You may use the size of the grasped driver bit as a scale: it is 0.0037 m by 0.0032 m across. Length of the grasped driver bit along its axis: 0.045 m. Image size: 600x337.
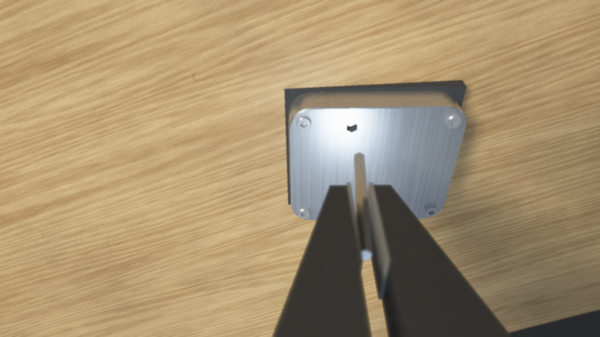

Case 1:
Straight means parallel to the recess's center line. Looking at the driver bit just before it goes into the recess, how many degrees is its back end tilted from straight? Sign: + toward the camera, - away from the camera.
+7°
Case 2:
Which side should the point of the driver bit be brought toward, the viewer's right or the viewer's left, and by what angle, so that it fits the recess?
The viewer's left, 4°
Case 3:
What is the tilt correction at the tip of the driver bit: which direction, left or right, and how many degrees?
Left, 4°
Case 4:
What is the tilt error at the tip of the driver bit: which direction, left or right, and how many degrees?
Right, 4°
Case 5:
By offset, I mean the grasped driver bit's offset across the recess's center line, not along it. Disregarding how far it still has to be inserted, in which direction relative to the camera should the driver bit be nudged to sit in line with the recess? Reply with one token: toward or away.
away
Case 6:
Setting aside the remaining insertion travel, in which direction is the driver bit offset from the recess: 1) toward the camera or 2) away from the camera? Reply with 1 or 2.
1
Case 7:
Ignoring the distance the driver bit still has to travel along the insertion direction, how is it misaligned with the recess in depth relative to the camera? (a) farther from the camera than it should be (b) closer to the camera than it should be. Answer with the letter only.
b
